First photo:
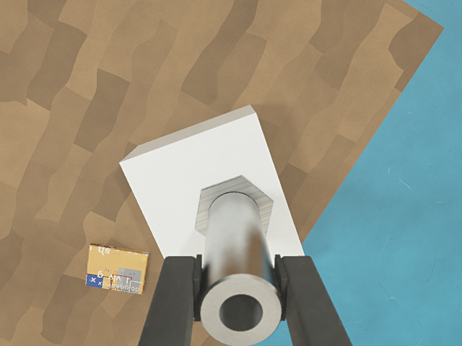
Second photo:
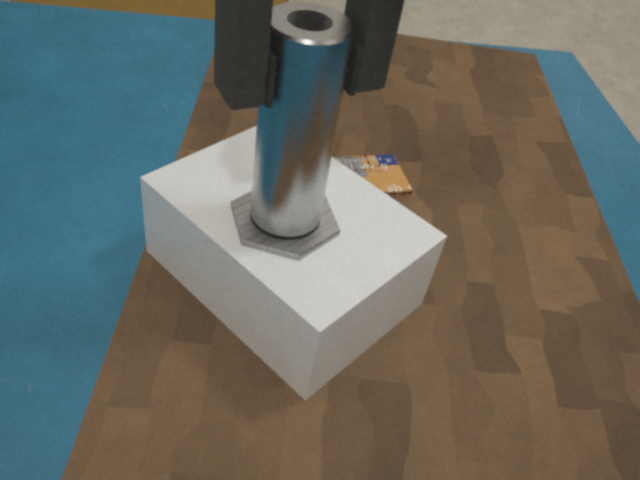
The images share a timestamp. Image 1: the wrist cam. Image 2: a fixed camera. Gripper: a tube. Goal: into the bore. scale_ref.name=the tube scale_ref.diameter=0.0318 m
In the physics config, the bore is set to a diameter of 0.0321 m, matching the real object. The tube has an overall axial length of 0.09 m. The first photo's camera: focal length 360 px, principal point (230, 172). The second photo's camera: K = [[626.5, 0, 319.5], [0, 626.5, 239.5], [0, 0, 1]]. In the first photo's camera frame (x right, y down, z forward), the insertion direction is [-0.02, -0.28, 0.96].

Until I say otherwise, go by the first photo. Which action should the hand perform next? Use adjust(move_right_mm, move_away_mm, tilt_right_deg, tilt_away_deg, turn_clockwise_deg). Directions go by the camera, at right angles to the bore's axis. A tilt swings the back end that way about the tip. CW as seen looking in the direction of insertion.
adjust(0.1, 0.0, 0, 0, 0)
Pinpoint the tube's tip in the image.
(233, 217)
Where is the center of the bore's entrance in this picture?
(233, 215)
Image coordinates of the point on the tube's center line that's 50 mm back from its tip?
(236, 258)
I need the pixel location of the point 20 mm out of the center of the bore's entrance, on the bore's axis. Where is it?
(234, 229)
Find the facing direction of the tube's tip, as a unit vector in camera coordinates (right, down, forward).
[-0.02, -0.28, 0.96]
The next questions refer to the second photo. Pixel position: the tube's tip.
(285, 211)
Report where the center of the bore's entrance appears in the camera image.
(285, 215)
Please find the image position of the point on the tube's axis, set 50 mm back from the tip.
(297, 117)
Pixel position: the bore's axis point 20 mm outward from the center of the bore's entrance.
(289, 180)
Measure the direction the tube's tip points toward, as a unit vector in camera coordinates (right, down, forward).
[-0.13, 0.71, 0.69]
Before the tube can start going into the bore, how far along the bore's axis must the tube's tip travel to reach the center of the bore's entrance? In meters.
0.0021 m
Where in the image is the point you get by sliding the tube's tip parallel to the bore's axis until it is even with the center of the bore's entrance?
(285, 215)
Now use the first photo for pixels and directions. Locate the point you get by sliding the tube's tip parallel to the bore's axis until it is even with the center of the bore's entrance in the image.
(233, 215)
